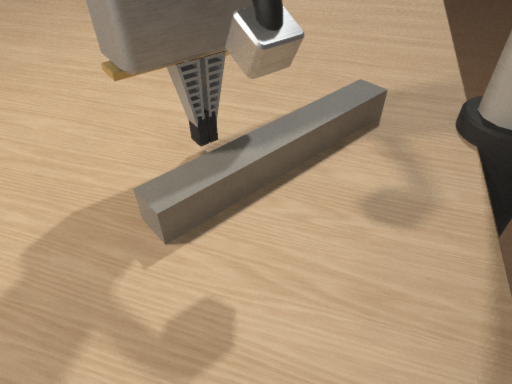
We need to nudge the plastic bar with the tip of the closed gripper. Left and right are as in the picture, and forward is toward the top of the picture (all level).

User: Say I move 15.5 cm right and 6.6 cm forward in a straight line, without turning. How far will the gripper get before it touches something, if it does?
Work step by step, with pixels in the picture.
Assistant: Path of the gripper's tip: (204, 139) to (359, 102)
Height above the table: 1.5 cm to 1.5 cm
After 9.4 cm, a finger hits the plastic bar at (311, 102).
Answer: About 9.4 cm
